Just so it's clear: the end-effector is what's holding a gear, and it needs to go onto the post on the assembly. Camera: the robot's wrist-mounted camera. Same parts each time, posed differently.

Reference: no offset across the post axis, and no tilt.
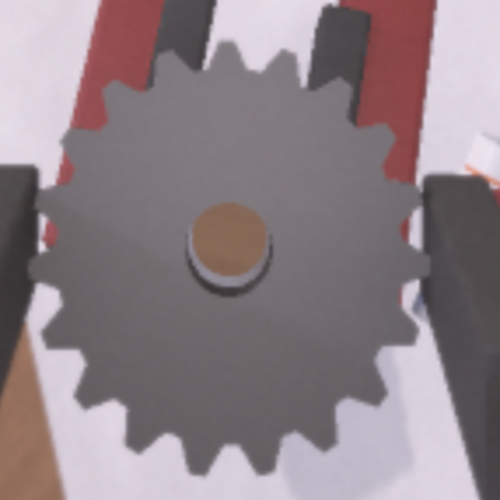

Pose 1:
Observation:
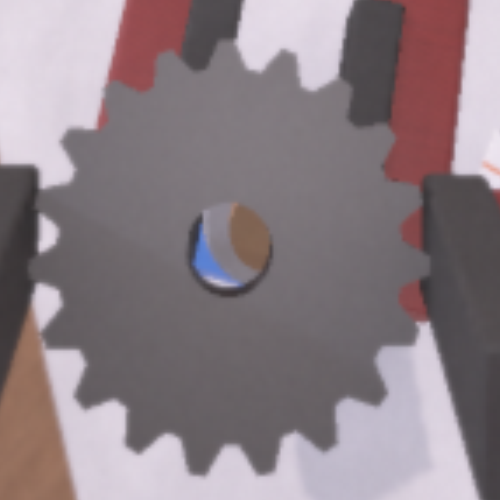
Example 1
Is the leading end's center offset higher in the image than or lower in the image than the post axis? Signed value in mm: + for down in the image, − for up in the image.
0.8
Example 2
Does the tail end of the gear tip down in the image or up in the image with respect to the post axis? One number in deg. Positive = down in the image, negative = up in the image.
0.0
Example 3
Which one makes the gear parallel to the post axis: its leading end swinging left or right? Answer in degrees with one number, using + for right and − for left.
0.0
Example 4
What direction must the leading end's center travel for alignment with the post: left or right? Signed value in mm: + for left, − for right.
-4.2
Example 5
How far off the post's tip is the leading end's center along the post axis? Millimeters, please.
Can't tell exactly from nearly end-on: probably 0 to 8 mm. A look from the side would help.

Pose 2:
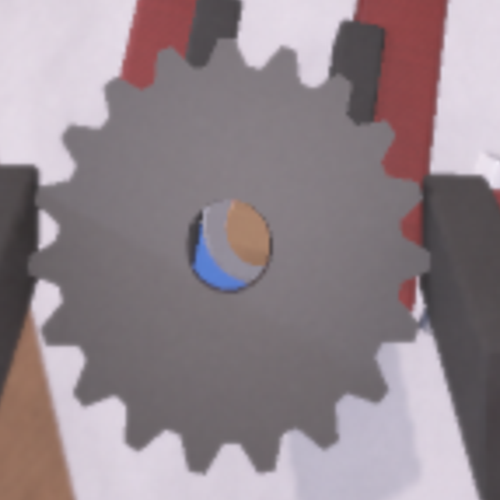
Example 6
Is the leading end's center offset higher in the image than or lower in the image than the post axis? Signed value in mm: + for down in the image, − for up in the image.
0.4
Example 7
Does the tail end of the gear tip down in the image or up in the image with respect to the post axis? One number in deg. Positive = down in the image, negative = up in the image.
-1.7
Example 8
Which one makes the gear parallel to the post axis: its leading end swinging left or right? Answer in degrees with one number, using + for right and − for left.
0.1
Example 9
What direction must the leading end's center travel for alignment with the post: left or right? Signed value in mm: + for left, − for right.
-3.9
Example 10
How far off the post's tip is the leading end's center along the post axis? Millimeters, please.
Can't tell exactly from nearly end-on: probably 9 to 30 mm. A look from the side would help.

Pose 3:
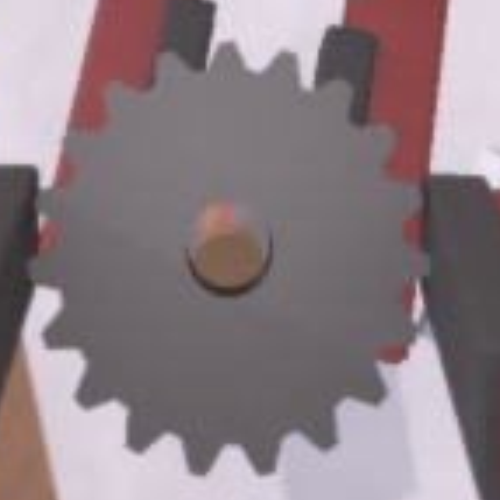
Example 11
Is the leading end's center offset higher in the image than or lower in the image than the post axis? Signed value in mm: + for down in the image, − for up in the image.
-3.5
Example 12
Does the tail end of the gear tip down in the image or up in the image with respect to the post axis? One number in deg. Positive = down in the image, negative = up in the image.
0.3
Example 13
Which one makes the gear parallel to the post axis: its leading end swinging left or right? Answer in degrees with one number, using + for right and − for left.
0.7
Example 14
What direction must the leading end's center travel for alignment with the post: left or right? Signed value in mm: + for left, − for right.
0.1
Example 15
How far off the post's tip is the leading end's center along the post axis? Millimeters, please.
Can't tell exactly from nearly end-on: probably 0 to 4 mm. A look from the side would help.

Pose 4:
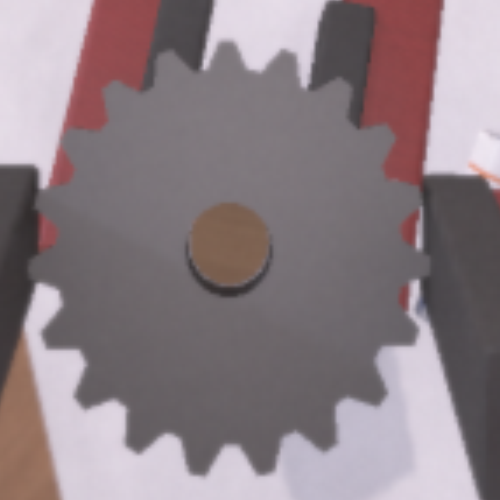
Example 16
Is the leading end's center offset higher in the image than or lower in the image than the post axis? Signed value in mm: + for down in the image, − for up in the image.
0.0
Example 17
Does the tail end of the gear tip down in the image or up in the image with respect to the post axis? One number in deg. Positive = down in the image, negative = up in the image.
-0.2
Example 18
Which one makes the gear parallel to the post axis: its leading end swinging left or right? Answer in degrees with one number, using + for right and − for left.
-0.1
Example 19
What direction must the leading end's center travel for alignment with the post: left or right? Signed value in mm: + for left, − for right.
0.0
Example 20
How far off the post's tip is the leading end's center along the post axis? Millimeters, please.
Can't tell exactly from nearly end-on: probably 0 to 5 mm. A look from the side would help.
